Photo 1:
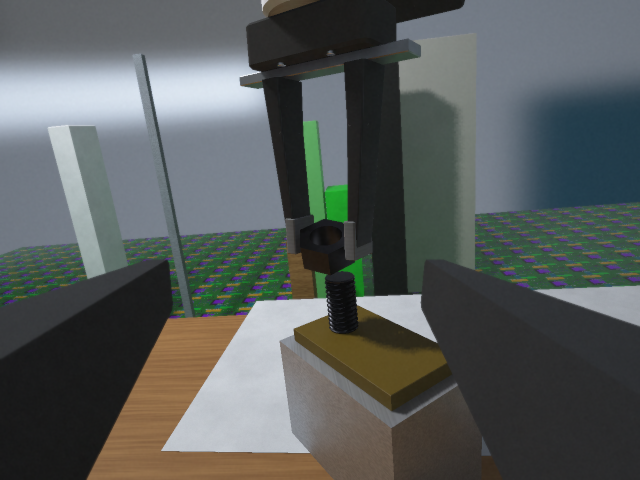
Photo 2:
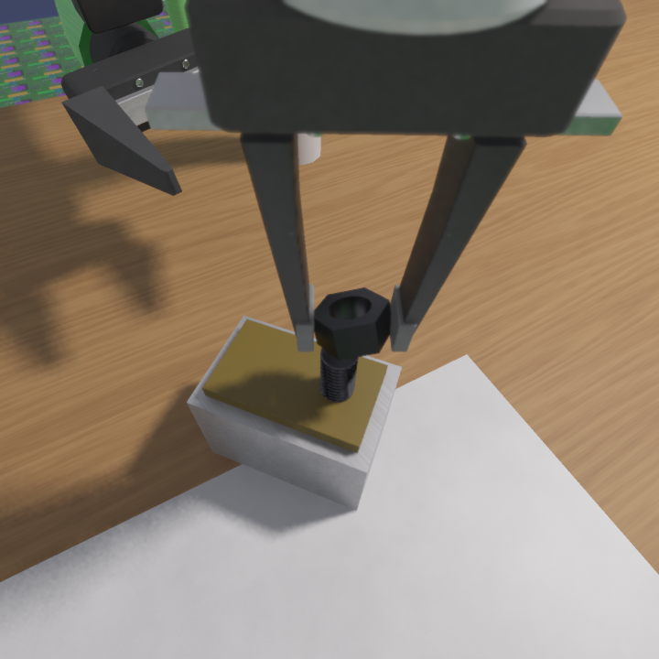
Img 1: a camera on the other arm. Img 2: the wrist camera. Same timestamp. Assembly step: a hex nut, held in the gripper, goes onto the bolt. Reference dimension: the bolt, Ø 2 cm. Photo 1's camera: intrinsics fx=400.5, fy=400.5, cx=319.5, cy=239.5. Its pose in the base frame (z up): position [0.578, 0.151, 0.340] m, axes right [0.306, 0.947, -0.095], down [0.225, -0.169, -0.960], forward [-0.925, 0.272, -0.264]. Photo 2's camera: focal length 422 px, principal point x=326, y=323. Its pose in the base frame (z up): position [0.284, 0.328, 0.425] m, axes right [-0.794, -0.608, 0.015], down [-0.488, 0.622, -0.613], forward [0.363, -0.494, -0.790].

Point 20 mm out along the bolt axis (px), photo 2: x=341, y=328
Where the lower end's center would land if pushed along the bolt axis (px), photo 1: x=330, y=275
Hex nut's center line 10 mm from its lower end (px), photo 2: x=351, y=320

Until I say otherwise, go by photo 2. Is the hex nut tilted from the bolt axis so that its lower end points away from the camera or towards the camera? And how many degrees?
18° towards

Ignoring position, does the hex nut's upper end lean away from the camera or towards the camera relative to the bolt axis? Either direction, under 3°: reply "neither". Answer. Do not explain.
Away
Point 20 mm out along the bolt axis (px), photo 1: x=336, y=246
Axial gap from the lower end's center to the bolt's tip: 12.7 mm
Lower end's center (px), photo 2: x=354, y=337
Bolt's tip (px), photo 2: x=339, y=352
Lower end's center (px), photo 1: x=328, y=256
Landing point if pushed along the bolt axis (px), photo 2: x=353, y=352
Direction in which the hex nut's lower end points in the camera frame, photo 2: [0.18, 0.82, 0.54]

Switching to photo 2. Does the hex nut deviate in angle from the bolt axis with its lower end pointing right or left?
Right
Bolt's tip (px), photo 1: x=339, y=276
